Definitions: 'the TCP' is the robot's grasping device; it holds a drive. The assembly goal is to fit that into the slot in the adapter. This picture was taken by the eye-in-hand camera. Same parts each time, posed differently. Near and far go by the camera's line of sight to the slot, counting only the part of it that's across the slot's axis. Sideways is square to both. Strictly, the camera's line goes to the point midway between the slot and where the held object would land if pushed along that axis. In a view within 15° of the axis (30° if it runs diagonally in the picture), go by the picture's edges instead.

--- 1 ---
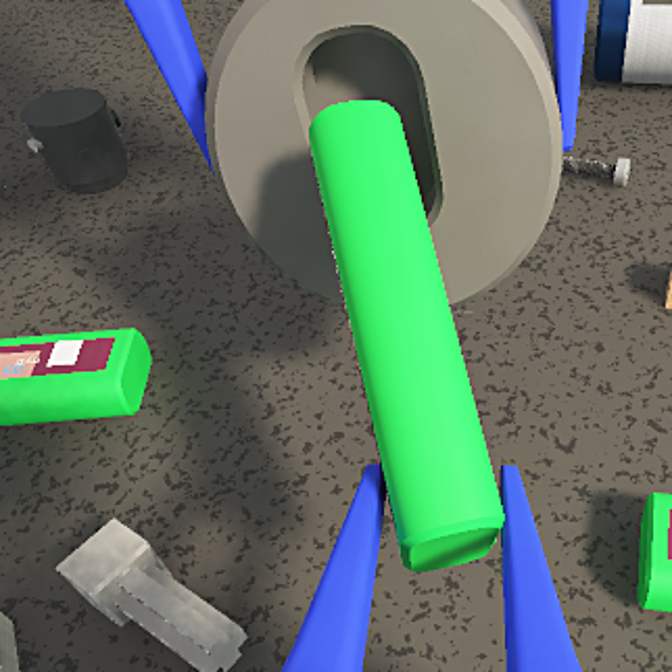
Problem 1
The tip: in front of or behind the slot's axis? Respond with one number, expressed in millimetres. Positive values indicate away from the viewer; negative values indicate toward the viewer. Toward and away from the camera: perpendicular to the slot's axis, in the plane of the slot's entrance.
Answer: 0.7

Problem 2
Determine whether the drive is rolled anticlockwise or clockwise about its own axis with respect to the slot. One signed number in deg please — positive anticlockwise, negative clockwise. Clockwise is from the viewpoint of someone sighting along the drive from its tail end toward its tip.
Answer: -8.9

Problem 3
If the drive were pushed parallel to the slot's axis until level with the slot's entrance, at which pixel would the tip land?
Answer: (363, 146)

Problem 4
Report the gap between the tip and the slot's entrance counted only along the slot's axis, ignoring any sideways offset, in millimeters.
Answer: 8.1 mm

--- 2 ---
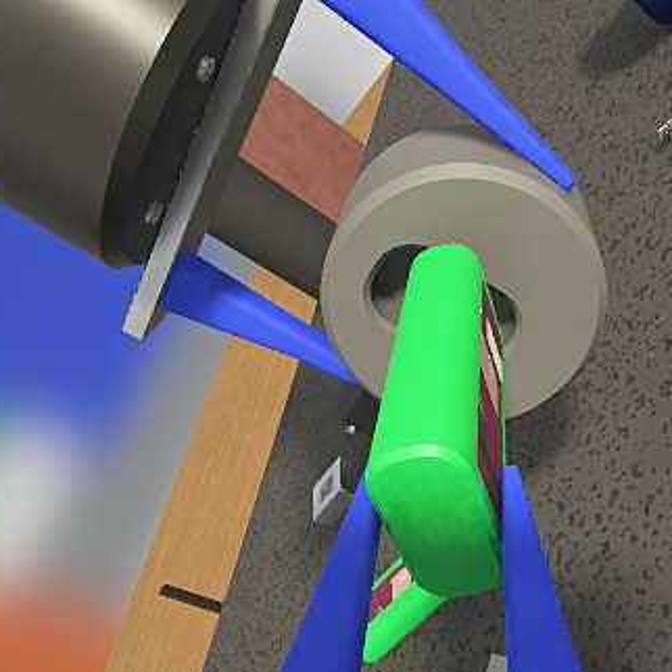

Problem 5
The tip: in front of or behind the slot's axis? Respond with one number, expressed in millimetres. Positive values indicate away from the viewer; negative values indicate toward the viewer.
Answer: -4.9

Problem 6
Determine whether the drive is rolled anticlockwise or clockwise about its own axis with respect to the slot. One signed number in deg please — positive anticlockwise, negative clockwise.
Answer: -39.5

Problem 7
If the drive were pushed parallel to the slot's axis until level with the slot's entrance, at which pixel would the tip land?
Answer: (459, 295)

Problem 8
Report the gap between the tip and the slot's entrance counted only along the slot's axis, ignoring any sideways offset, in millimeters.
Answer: 7.1 mm

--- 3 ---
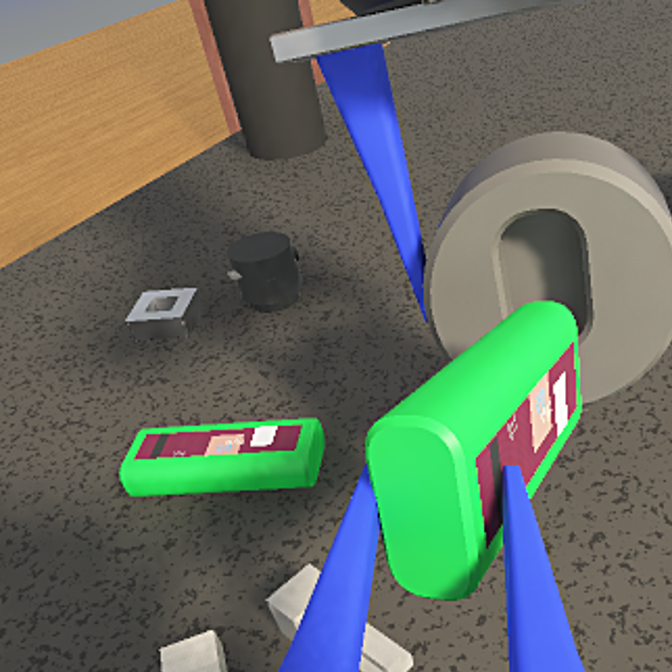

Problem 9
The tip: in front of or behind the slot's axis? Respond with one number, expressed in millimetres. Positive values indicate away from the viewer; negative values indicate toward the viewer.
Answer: 7.6

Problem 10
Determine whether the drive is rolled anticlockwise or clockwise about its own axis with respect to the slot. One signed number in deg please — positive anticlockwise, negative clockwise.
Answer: -1.0

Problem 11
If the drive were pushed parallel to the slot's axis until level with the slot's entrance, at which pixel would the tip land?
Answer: (548, 314)

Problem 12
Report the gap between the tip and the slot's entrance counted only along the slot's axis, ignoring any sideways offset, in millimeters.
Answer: 30.3 mm

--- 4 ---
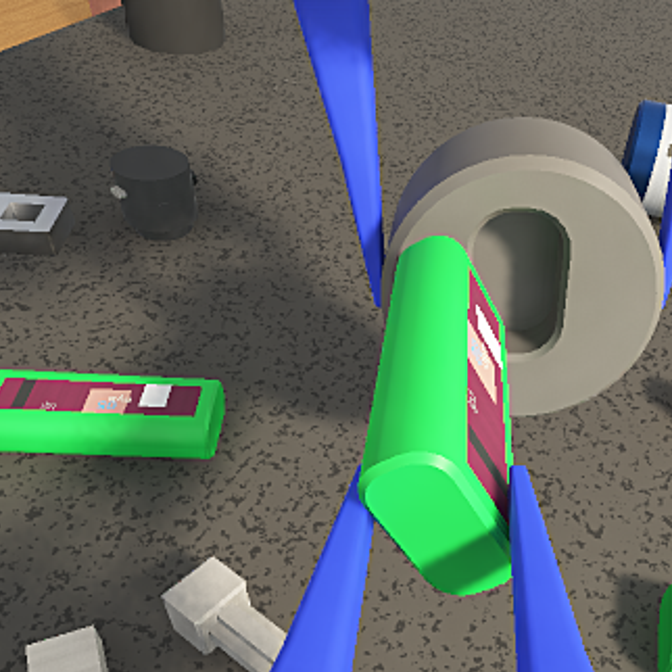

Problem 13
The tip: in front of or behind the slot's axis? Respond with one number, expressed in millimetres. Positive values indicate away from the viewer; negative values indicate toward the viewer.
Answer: -3.5

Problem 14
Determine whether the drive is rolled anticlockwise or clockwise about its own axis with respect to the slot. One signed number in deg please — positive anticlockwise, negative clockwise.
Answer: 27.3

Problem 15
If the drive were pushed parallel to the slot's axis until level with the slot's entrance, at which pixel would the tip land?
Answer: (453, 279)

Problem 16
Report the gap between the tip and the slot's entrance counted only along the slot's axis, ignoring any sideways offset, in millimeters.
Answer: 10.2 mm

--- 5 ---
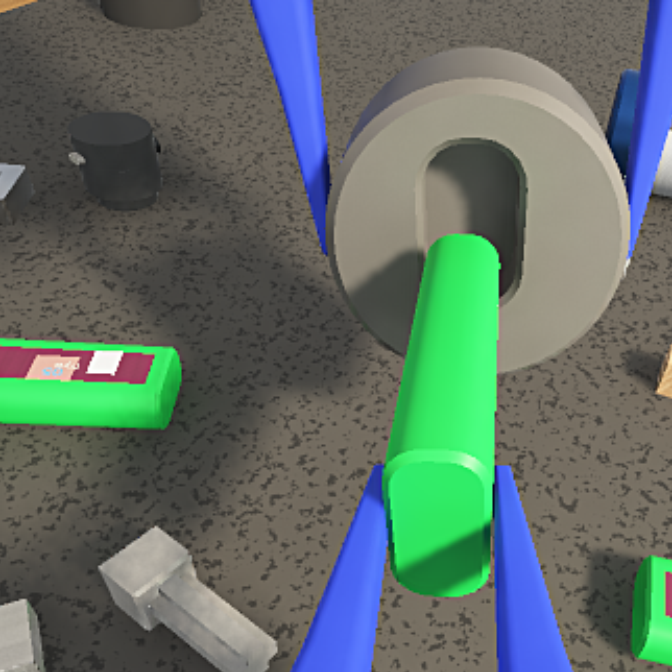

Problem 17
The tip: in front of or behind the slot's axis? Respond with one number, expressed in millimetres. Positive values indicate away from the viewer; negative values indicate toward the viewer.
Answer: 12.5

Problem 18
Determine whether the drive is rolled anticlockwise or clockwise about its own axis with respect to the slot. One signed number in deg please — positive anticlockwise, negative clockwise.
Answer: 0.0

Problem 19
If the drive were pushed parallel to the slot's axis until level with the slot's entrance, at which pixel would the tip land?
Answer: (463, 284)

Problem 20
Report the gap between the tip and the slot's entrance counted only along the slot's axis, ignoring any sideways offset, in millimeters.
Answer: 7.7 mm

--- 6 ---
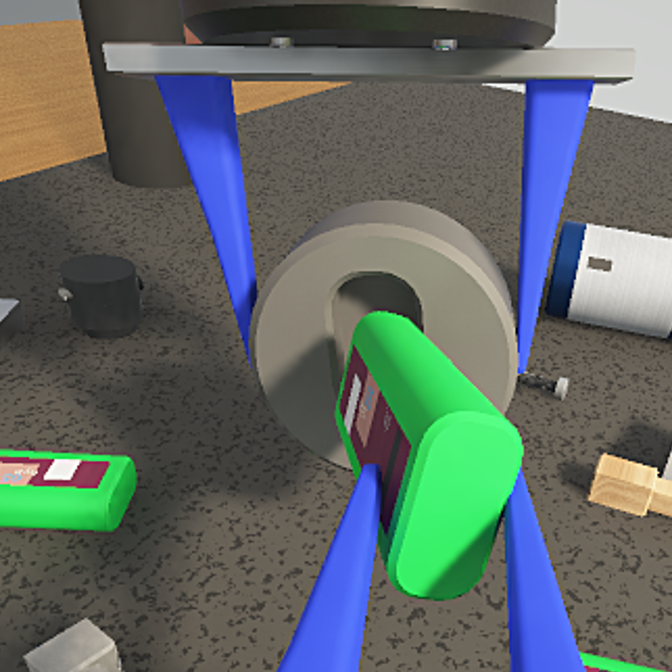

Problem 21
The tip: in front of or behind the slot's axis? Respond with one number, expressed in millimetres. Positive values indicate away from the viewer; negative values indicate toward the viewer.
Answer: 1.0

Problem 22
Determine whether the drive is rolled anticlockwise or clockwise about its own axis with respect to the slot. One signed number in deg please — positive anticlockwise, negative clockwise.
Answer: -17.5

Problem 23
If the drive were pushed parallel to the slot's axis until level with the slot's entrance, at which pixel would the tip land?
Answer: (382, 356)

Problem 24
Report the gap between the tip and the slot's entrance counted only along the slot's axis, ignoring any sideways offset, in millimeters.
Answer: 13.9 mm

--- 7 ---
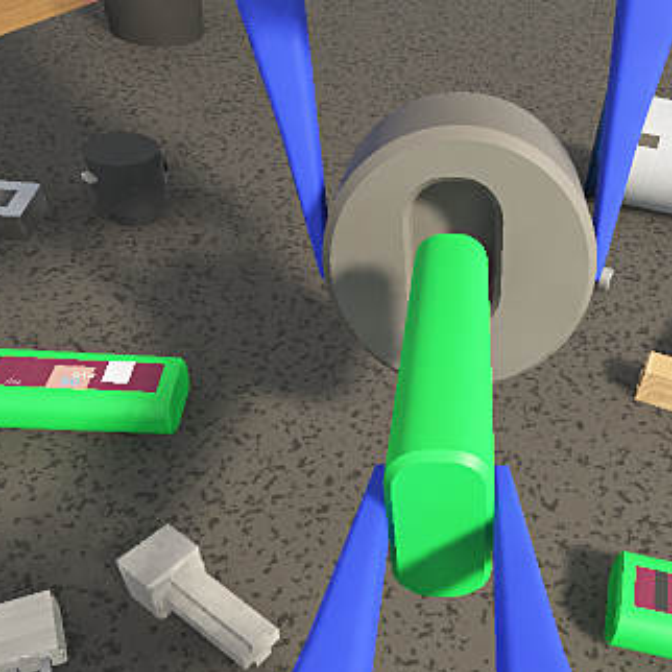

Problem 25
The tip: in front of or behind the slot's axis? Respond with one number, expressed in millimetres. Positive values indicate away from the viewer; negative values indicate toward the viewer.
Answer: 0.0

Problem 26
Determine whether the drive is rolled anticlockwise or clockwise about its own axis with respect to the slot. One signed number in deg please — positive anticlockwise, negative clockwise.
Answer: 0.0

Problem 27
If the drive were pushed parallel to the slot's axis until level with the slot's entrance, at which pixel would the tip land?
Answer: (453, 260)

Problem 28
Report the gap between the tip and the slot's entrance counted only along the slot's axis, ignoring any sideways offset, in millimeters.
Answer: 21.0 mm

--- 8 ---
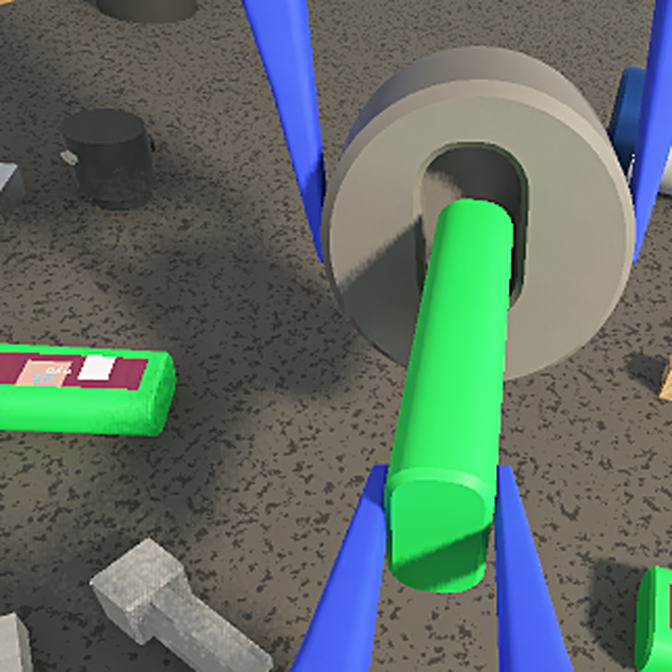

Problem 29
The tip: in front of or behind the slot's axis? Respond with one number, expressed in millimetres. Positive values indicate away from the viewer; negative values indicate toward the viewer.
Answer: 4.9

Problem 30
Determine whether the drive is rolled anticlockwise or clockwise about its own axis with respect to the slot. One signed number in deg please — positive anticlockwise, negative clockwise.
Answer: -3.8

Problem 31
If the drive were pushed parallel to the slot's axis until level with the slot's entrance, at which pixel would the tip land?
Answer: (471, 260)

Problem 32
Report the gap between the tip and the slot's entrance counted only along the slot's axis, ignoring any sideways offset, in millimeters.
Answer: 2.5 mm
